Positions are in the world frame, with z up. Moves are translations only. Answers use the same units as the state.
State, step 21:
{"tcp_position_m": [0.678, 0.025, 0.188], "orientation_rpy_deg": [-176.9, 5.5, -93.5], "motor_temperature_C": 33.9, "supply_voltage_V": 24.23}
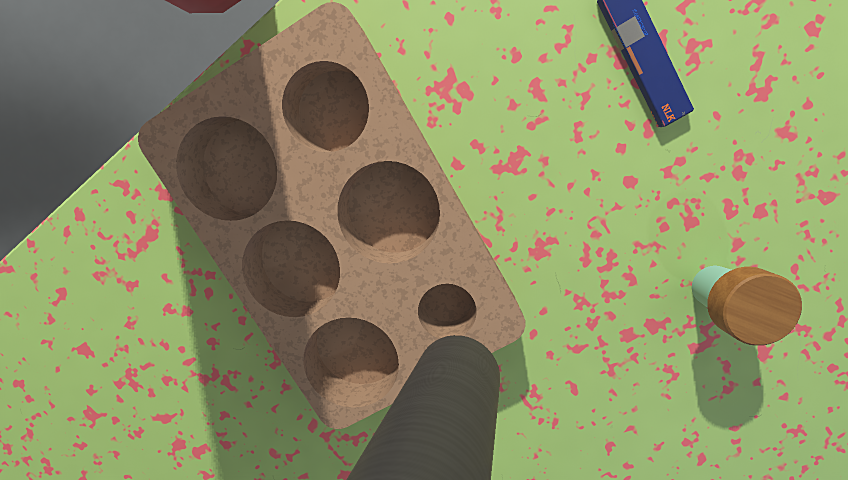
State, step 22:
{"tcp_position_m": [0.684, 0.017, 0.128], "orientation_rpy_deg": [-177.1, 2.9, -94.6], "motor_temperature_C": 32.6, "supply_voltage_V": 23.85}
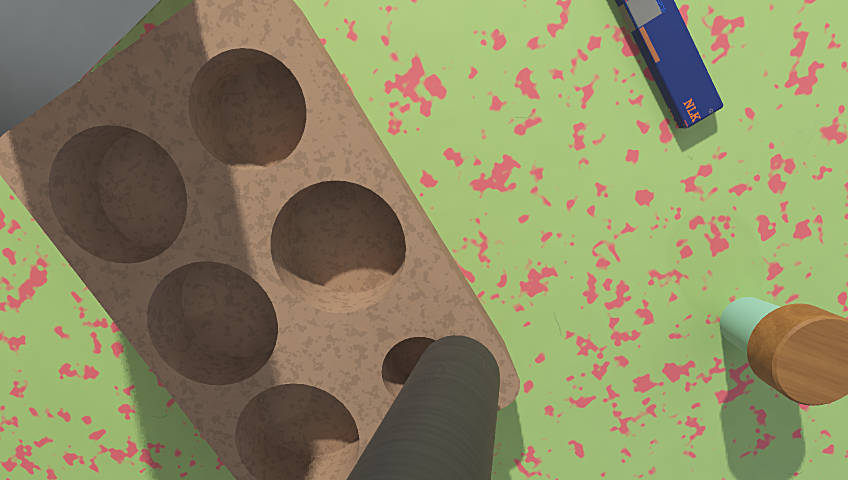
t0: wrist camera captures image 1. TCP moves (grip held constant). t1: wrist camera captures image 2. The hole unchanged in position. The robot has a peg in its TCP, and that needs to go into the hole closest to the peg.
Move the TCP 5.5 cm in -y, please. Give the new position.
[0.684, -0.038, 0.128]
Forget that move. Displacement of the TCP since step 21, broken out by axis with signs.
[0.006, -0.008, -0.060]
